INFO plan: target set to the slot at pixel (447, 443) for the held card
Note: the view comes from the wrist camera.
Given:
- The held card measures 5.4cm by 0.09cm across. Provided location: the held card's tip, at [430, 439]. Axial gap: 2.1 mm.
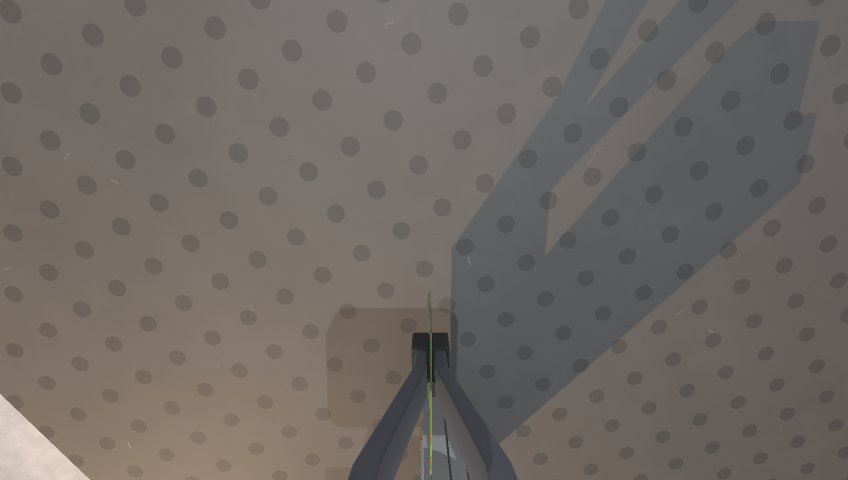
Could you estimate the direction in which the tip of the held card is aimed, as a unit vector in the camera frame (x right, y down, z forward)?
[0.01, 0.97, 0.26]
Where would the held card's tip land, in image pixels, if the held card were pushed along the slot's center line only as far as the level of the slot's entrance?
[430, 442]
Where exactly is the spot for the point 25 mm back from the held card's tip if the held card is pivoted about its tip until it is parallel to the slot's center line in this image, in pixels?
[430, 404]
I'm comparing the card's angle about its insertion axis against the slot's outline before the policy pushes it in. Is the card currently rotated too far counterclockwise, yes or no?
No.
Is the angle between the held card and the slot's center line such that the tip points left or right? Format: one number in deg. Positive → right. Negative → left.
-0.4
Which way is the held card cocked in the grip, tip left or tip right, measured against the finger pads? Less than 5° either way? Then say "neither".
neither
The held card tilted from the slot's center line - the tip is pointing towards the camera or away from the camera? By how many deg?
0.0°
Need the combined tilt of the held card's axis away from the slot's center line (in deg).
0.4
